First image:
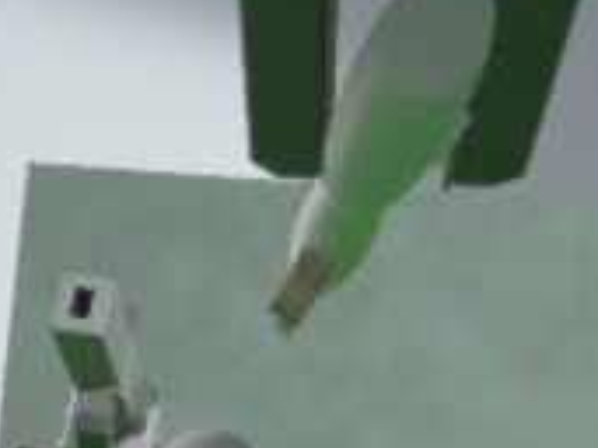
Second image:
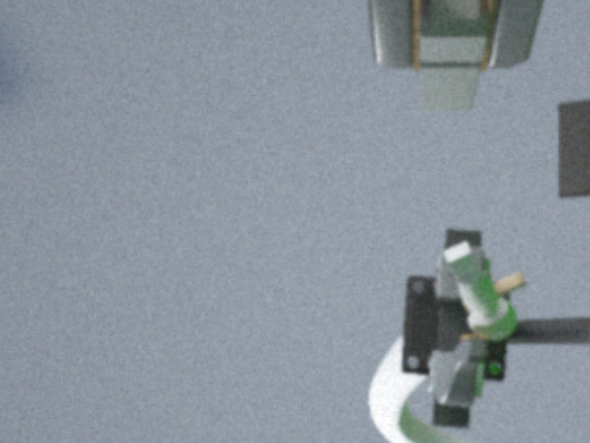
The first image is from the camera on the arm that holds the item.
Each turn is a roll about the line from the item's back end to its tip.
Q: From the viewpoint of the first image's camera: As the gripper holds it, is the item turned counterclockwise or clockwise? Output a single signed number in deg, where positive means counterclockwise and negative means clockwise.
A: -28

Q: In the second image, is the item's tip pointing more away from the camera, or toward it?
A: Toward
